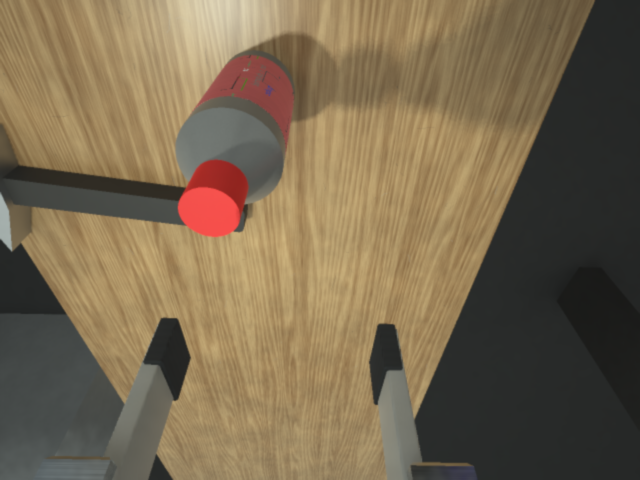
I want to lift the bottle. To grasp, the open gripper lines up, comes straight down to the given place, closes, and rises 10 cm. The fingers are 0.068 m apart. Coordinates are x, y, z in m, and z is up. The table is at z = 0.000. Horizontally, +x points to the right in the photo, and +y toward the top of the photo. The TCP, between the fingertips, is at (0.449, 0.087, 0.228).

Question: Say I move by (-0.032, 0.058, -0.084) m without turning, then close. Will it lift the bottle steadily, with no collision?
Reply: No

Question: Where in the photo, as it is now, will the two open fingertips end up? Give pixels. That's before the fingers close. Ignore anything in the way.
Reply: (133, 95) and (290, 101)

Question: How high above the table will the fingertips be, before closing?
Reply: 0.145 m
